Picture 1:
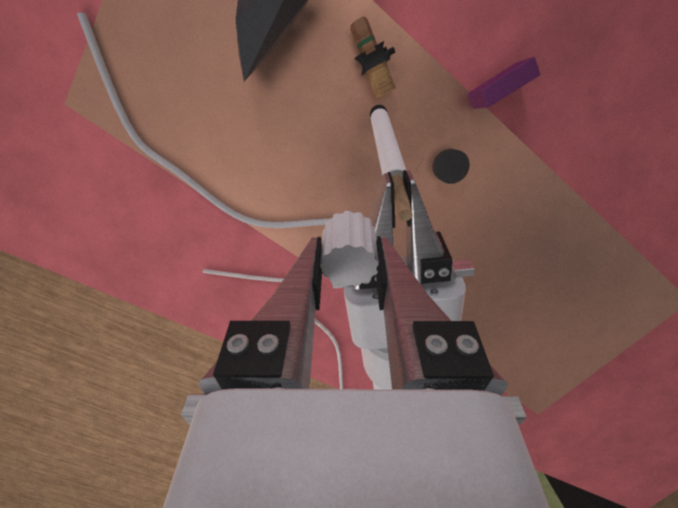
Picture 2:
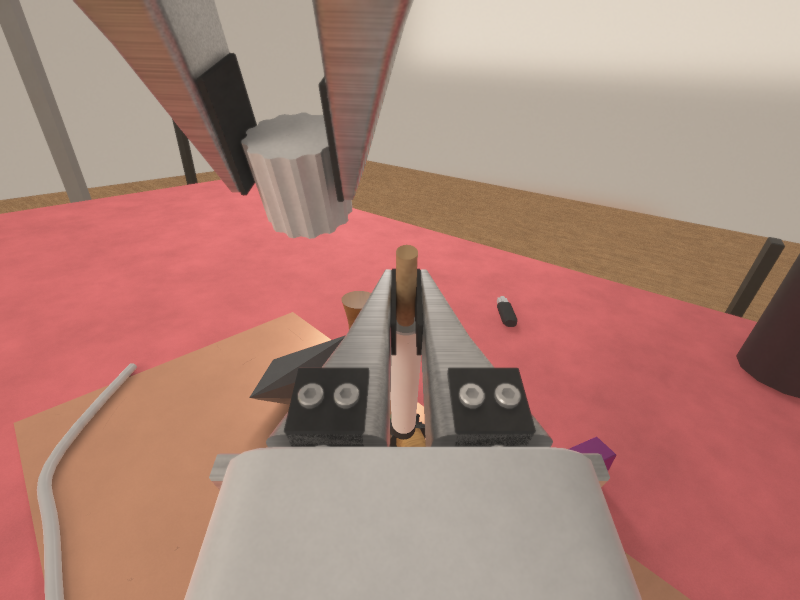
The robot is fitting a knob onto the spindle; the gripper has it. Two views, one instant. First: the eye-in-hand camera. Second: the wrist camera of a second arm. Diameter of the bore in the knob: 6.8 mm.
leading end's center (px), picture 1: (348, 232)
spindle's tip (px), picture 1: (405, 215)
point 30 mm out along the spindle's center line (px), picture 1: (417, 259)
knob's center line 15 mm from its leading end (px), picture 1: (349, 255)
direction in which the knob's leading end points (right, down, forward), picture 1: [0.01, -0.68, 0.74]
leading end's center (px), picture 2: (310, 211)
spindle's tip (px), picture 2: (406, 252)
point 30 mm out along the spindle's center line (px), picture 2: (408, 156)
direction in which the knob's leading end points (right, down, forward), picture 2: [0.01, 0.65, 0.76]
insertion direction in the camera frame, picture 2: [0.00, 0.64, 0.76]
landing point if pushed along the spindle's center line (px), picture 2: (318, 244)
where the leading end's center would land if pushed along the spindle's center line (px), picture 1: (348, 216)
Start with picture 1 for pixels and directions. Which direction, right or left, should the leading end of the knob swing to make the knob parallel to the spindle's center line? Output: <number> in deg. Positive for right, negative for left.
-1
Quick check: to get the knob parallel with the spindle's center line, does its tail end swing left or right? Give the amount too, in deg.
1 deg right
